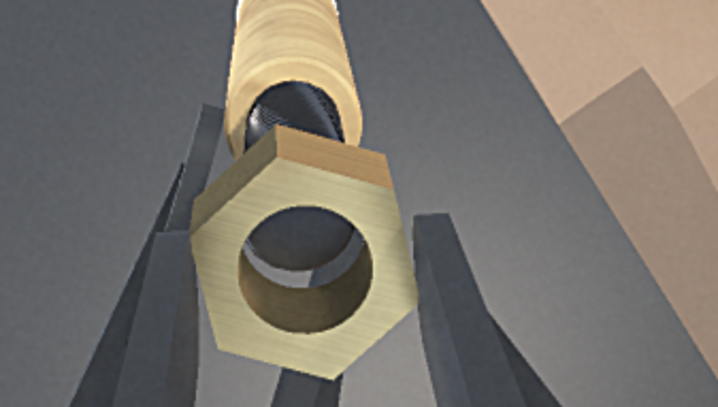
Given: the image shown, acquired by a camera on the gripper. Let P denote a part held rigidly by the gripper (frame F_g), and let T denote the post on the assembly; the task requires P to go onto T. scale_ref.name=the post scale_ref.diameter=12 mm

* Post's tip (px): [298, 217]
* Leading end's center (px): [302, 228]
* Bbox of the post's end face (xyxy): [240, 161, 356, 272]
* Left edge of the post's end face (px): [240, 220]
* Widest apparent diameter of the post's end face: 116 px
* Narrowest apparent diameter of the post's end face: 111 px
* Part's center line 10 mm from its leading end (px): [305, 269]
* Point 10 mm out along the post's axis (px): [300, 252]
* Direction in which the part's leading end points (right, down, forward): [-0.02, -0.16, 0.99]
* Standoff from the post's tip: 0.6 mm
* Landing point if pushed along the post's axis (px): [302, 226]
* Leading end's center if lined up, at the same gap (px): [298, 219]
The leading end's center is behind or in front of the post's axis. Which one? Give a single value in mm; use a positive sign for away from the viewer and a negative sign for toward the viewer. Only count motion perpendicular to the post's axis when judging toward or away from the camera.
1.0
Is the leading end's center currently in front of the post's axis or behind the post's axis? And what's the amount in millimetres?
Behind, 1.0 mm
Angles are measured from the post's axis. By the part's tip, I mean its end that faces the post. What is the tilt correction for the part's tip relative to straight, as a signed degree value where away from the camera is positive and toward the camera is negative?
+3°
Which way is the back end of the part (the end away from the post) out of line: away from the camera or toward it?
Away from the camera
